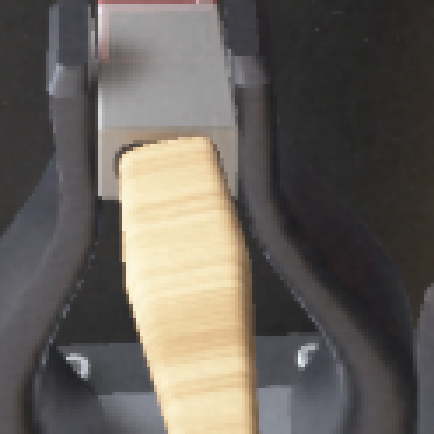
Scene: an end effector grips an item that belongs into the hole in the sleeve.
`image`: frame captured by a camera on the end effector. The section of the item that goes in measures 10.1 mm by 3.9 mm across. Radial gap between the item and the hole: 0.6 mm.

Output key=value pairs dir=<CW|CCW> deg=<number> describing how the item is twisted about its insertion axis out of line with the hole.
dir=CCW deg=10.9

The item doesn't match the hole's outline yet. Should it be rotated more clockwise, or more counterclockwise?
It should be rotated more clockwise.

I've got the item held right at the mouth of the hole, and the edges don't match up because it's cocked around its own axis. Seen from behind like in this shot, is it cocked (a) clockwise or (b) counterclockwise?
b

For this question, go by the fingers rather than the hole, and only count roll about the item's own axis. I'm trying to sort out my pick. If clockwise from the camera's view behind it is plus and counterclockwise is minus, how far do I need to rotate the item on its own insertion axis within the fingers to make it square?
10.9°

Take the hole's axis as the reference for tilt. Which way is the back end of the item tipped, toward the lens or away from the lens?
Toward the lens

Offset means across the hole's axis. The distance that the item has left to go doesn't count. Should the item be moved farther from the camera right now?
Yes
